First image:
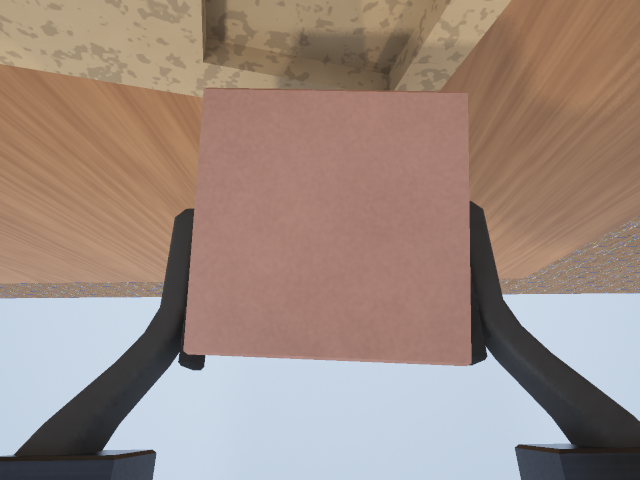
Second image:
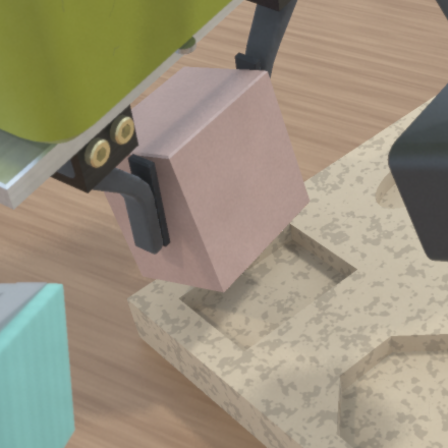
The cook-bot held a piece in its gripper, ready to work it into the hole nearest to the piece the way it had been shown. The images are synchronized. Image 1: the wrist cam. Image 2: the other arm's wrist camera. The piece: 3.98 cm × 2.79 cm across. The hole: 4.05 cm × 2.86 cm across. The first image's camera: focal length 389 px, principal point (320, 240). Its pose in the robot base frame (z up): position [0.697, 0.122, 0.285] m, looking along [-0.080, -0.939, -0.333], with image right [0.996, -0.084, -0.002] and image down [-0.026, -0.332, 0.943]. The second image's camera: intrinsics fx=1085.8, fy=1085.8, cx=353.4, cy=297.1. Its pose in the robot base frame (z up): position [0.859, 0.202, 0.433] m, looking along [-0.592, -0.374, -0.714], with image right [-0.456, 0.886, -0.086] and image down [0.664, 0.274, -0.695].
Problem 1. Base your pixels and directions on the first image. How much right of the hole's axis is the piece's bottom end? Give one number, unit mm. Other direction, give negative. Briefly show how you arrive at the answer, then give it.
Leading end at (334, 126), hole at (318, 25)
Gap along the axis ≈ 15.4 mm
Pushed straight in, it lands at (333, 61)
Its miss has a component of 14.5 px right
Scale that way ≈ 5.28 px/mm
Offset = 14.5 / 5.28 = 2.7 mm
So: 2.7
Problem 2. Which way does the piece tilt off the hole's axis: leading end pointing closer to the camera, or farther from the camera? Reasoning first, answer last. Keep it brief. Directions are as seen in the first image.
If it were straight, the piece would be seen about 54° from end-on
It's seen about 66° from end-on
Its back end leans 66 - 54 = 12° farther from the camera, so its leading end points closer to the camera
So: Closer
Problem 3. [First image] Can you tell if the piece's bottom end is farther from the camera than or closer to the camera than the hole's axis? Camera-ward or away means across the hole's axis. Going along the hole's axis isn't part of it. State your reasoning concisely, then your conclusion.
The first image: leading end at (334, 126), hole at (318, 25)
The second image: leading end at (228, 239), hole at (268, 283)
Let g be the gap along the axis, d the offset away from the first image's camera, and s the offset to the right in the first image
s ≈ 2.7 mm
In the first image it looks 16.5 mm out along the axis: 0.66 g + 0.75 d - 0.02 s = 16.5
In the second image it looks -8.1 mm across the axis (right is positive): -0.74 d - 0.67 s = -8.1
Solving: g = 15.4 mm, d = 8.5 mm
So: Farther
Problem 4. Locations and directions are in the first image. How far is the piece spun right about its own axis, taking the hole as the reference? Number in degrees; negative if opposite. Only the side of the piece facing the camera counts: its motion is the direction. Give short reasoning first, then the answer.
Across its leading end, its midline runs from (230, 124) to (439, 128)
Matched to the hole, that would run from (227, 111) to (427, 139)
So it's rolled about 16° left
So: -16
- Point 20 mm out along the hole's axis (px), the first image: (318, 119)
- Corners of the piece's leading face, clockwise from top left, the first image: (208, 87), (463, 91), (422, 153), (246, 149)
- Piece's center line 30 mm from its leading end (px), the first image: (328, 288)
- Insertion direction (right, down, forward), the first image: [0.00, -0.94, 0.33]
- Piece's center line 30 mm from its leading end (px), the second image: (190, 142)
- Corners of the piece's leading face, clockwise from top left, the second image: (145, 276), (231, 193), (308, 203), (224, 292)
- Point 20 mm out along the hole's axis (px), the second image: (257, 229)
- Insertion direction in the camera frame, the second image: [0.09, 0.70, 0.71]
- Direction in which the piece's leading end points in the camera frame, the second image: [0.25, 0.77, 0.59]
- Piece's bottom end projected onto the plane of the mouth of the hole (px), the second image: (237, 280)
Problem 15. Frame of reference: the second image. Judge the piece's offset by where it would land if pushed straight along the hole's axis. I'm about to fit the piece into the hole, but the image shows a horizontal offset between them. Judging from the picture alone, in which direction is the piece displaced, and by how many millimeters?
Left, 8.0 mm.
